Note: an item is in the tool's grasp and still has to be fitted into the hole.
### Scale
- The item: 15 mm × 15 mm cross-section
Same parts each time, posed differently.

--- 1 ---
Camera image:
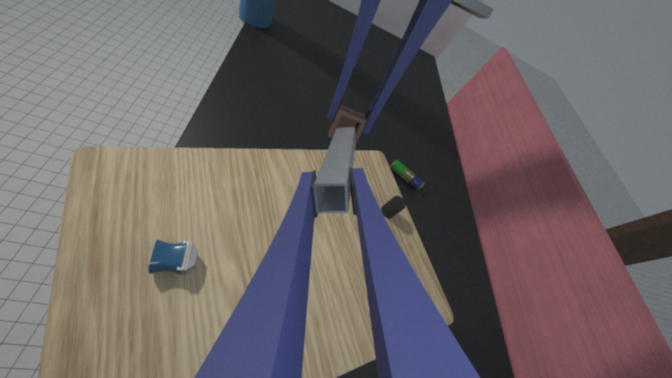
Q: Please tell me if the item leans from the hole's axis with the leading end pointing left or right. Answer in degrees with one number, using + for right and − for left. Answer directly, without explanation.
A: 4

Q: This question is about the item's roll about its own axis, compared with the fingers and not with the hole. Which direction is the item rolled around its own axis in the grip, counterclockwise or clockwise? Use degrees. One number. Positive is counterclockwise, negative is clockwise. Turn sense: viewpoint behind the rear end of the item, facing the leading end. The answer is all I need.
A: -1

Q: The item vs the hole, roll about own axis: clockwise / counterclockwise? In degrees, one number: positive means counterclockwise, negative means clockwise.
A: 25

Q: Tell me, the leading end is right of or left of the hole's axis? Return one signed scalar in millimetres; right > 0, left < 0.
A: -0.9
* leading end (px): [346, 136]

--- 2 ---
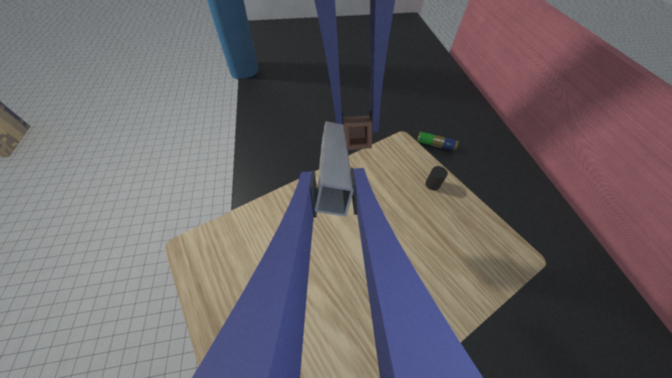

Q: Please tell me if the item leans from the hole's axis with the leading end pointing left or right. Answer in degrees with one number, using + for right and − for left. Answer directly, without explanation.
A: 0

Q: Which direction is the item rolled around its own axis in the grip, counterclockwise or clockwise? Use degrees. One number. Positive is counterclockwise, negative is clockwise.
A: -16

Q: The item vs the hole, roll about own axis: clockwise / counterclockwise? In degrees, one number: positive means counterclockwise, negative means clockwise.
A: -16

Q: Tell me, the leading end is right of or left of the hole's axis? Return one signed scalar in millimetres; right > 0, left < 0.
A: -20.8
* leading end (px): [333, 132]

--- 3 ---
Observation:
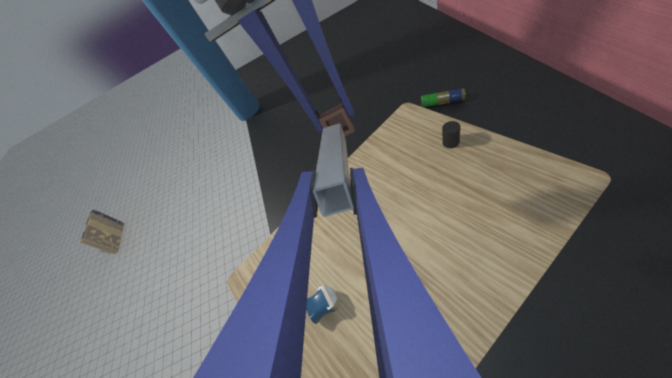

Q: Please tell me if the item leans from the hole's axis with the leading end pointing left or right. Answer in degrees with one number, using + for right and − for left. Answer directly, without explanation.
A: 0

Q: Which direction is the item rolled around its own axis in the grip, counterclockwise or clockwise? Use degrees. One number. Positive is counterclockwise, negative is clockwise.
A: 13

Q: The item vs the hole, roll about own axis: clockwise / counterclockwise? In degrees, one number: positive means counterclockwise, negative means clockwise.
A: -10

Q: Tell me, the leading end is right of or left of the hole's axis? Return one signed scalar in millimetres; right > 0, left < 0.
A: -2.5
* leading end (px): [334, 134]

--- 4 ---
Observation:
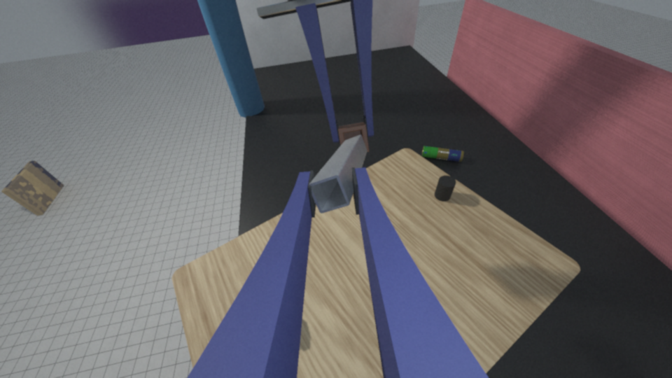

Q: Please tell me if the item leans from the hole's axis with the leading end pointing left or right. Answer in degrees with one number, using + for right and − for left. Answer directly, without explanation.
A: 10

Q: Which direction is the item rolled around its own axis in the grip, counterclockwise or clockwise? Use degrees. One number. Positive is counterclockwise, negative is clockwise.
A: 18

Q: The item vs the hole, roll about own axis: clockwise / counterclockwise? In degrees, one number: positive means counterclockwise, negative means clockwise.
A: 12

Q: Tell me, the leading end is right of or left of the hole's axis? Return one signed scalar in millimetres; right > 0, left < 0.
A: 0.0
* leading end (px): [355, 146]
